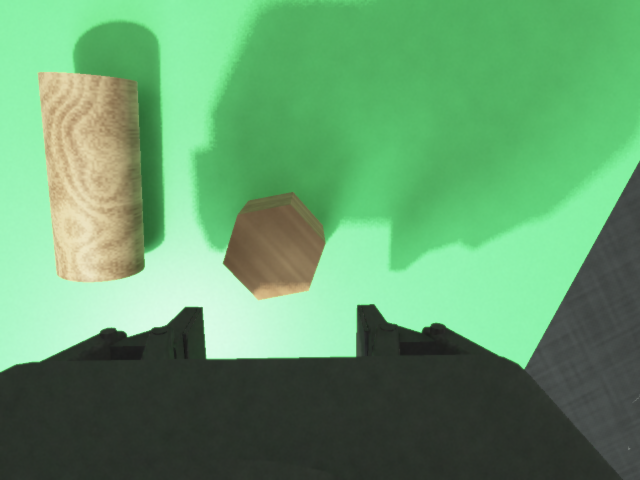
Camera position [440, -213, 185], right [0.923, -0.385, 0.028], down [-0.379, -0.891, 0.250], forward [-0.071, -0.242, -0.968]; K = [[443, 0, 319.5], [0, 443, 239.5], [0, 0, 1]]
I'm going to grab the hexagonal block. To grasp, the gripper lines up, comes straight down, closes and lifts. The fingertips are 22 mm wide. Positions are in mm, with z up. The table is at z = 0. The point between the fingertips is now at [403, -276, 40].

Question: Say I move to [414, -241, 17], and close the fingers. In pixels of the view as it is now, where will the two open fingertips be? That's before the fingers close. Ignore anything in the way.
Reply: [202, 219] and [342, 218]

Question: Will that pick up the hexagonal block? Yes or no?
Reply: Yes
